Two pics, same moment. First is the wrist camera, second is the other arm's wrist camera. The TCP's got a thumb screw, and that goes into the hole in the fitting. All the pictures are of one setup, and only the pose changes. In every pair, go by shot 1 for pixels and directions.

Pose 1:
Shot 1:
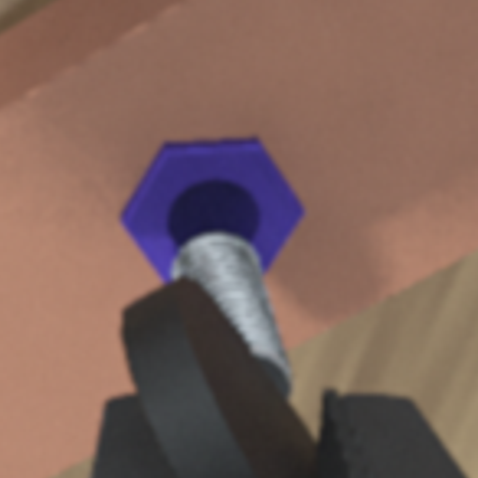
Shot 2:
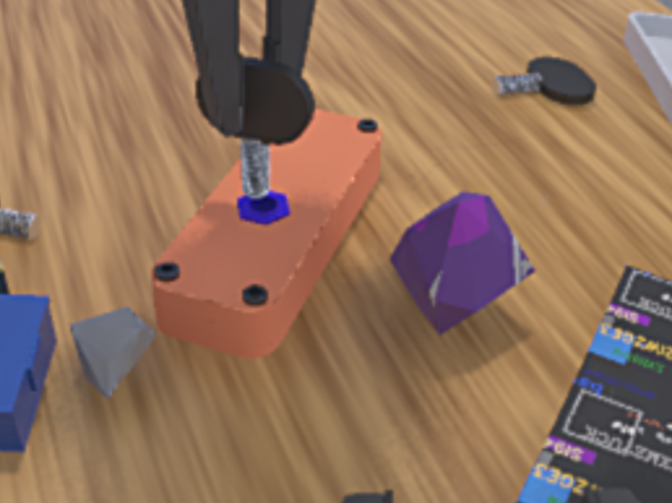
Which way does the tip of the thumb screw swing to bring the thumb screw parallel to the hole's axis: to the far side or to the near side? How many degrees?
0 deg
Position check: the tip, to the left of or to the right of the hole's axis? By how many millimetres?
0.9 mm left
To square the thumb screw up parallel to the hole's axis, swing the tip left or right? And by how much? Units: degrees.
0 deg
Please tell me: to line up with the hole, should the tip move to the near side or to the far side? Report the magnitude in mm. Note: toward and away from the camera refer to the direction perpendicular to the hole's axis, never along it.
3.6 mm to the near side
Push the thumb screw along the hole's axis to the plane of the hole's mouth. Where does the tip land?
(211, 256)
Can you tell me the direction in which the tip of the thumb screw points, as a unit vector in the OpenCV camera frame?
[0.00, -0.42, 0.91]

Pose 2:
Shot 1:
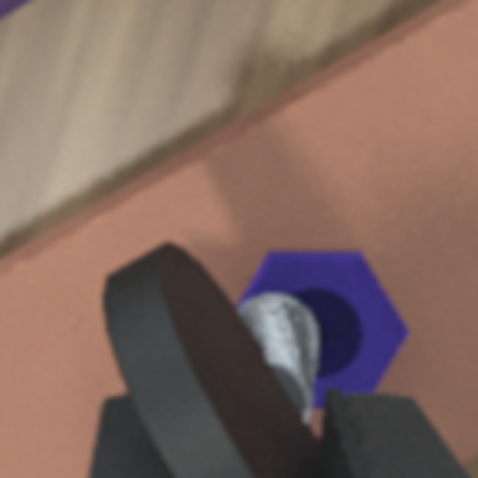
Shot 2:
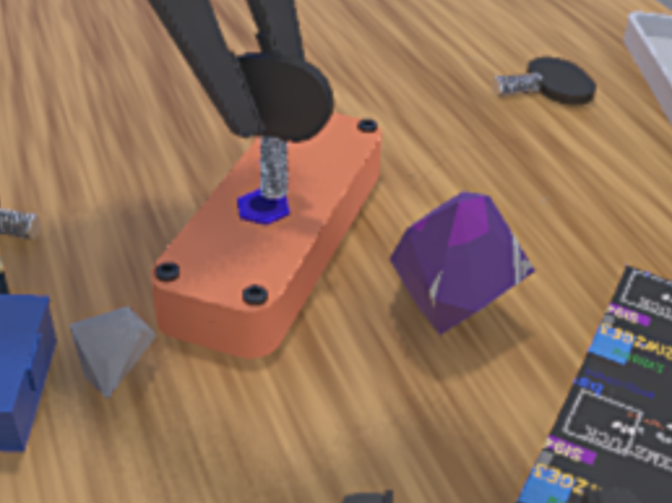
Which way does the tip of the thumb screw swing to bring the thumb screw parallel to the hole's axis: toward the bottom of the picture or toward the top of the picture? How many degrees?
4 deg down
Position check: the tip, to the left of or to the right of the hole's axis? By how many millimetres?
3.7 mm left
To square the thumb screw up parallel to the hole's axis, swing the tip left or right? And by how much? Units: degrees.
2 deg left
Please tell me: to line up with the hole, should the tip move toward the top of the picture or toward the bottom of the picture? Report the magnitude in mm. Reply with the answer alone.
0.2 mm down
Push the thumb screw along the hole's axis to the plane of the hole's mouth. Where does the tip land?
(273, 329)
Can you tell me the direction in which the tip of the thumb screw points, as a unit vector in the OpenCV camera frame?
[0.22, -0.15, 0.96]

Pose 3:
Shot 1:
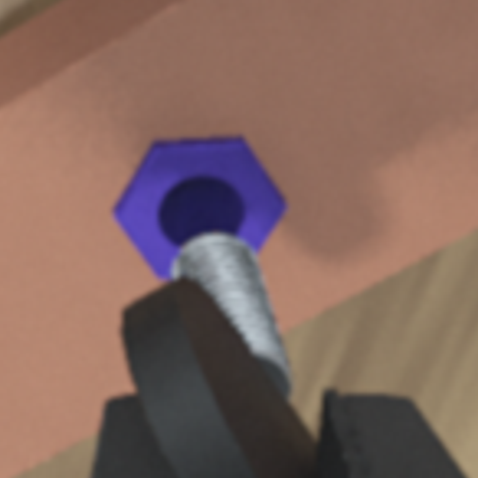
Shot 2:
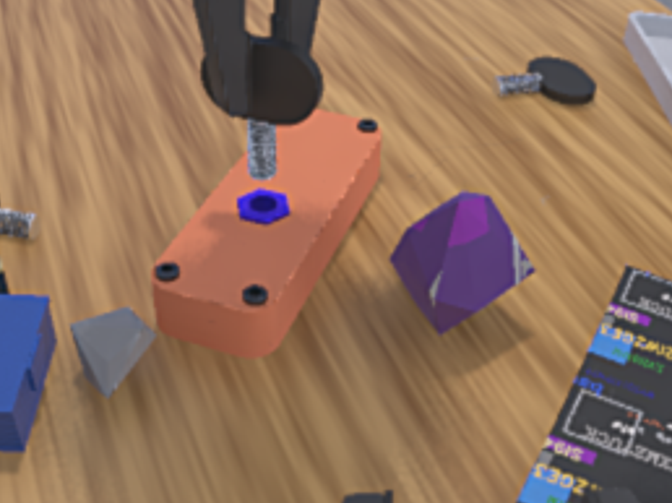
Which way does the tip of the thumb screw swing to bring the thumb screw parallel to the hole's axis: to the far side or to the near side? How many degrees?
0 deg
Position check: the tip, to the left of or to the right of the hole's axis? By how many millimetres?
0.1 mm right
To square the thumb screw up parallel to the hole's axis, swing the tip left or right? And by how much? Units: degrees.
0 deg
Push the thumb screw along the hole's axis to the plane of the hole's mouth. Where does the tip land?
(201, 214)
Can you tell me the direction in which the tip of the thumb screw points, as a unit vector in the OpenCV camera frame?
[0.00, -0.42, 0.91]
